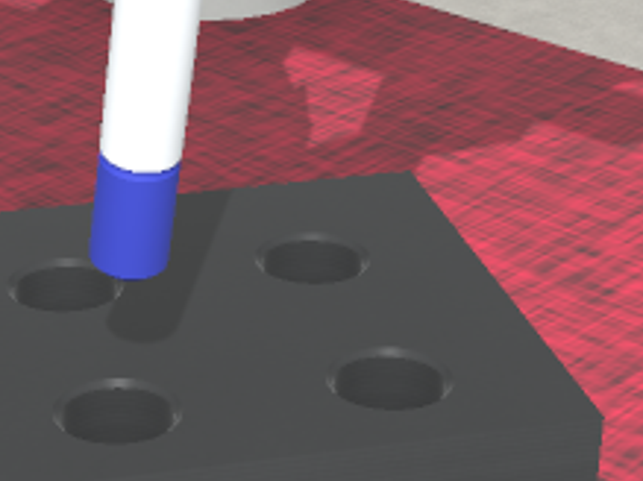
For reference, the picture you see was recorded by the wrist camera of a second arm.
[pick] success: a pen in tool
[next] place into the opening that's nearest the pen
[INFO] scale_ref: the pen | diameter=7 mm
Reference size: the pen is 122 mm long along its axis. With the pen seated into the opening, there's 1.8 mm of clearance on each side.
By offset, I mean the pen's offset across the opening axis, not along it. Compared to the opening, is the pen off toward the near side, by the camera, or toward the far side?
Toward the far side, 1.0 mm.
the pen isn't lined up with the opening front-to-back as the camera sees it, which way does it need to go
forward, toward the camera
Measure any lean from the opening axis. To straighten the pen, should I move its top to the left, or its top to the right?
Top to the left
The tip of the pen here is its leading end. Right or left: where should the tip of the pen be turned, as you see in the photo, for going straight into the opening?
right
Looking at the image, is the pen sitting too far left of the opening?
No
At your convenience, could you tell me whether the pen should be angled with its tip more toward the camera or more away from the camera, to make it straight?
Toward
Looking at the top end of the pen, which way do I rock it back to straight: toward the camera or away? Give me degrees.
Away from the camera, 9°
